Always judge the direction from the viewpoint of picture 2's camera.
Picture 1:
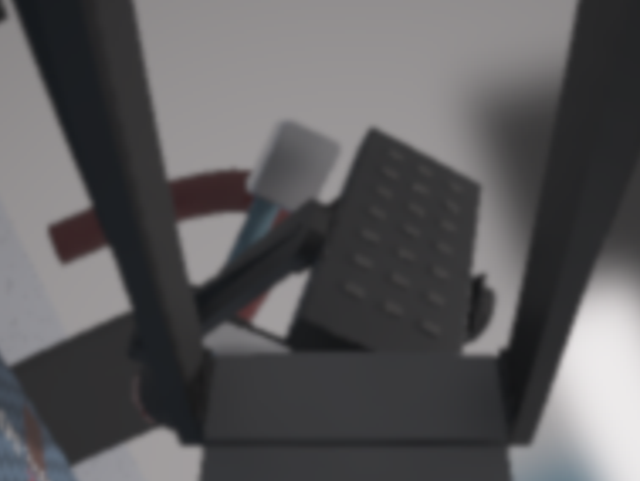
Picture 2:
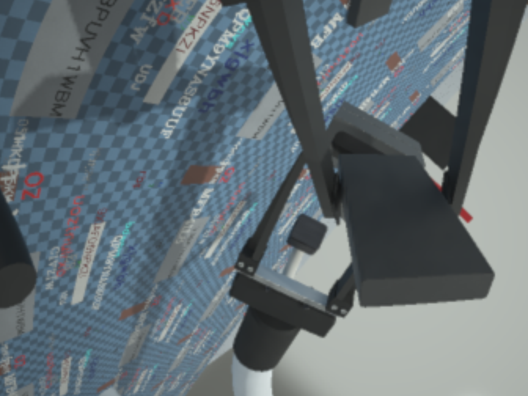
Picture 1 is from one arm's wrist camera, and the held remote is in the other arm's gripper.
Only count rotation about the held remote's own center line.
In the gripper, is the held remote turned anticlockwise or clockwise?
clockwise
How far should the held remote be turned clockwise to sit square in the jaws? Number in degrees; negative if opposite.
-7
